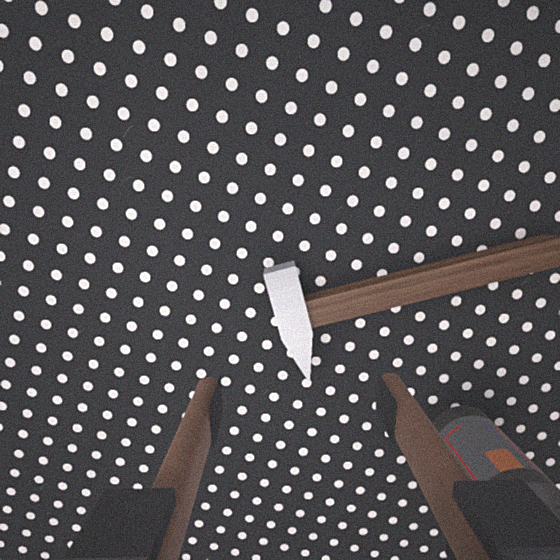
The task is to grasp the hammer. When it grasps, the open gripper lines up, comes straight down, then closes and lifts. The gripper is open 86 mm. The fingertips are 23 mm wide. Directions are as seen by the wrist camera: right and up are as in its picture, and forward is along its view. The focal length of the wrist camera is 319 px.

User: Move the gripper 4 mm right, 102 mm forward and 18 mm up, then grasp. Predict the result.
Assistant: It's held firmly, and lifts cleanly.

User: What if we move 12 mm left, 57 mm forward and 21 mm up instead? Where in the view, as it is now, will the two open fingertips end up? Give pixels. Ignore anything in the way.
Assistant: (220, 338) and (336, 335)

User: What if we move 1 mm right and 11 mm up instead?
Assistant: (223, 375) and (377, 372)

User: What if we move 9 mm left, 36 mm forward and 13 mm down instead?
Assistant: (217, 395) and (346, 392)

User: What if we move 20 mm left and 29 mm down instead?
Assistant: (185, 446) and (340, 442)

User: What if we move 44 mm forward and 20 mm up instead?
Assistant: (233, 343) and (357, 341)

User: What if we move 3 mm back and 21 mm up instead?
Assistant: (220, 358) and (378, 354)

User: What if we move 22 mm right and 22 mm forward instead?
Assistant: (262, 381) and (400, 378)

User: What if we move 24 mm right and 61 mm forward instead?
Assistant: (268, 365) and (383, 362)
